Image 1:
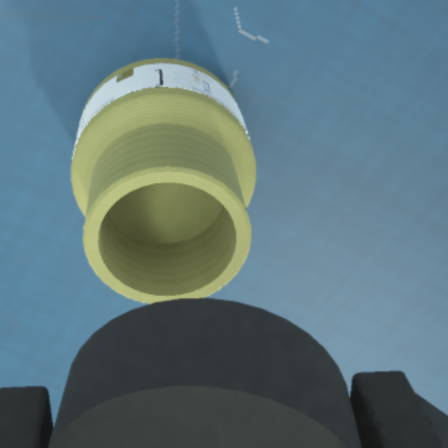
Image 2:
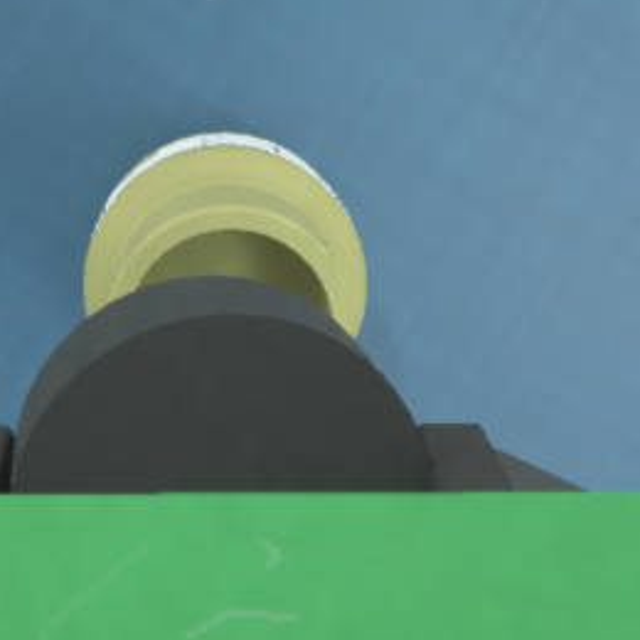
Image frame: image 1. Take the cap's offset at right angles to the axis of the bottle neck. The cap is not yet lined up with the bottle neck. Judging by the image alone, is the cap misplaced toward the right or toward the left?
Toward the right
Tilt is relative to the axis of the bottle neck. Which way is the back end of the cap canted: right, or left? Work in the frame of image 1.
It's canted left.
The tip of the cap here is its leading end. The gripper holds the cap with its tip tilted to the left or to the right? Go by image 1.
The tip is tilted to the right.
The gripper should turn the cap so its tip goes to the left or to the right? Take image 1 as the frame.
So the tip goes to the left.
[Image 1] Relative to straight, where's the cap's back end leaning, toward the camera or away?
It's leaning toward the camera.
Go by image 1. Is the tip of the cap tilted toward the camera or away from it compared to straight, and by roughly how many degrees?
Away from the camera, 2°
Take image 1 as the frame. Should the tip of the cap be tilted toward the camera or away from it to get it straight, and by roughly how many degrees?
Toward the camera, 2°
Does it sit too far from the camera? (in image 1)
No.
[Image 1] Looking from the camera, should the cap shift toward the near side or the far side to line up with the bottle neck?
Far side
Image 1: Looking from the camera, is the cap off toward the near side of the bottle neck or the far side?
Near side
